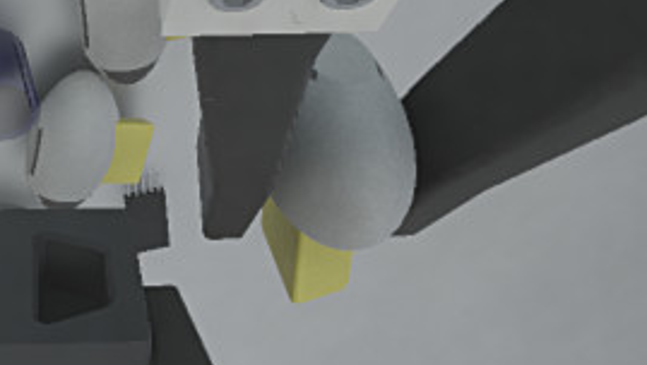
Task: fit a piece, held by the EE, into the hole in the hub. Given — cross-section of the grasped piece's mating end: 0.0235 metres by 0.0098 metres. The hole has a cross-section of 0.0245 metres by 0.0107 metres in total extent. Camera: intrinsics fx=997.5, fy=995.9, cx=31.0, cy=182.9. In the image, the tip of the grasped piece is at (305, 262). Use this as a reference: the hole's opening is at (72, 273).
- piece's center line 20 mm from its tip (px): (319, 148)
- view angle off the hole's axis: 56.9°
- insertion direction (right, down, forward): [0.02, 0.88, 0.47]
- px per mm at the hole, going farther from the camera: 3.6
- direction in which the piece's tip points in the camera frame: [0.02, 0.88, 0.47]
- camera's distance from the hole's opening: 15.7 cm
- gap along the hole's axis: 0.4 mm
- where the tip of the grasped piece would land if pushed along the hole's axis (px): (304, 264)
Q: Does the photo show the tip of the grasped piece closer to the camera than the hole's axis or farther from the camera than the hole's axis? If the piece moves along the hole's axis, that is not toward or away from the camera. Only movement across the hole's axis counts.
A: farther
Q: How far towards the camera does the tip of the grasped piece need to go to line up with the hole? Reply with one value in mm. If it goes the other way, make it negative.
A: 7.3
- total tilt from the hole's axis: 0.0°
